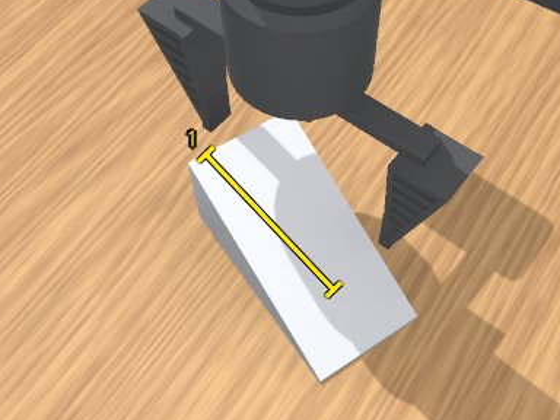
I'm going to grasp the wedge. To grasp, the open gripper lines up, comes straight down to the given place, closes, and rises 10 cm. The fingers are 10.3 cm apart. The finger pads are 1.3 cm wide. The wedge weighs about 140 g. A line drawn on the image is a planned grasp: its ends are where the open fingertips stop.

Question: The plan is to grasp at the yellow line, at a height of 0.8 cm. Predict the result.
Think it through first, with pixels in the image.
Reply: Open fingertips: (205, 154) and (333, 289)
Way in: a finger hits the wedge at (346, 274).
Answer: A finger hits the wedge on the way in.
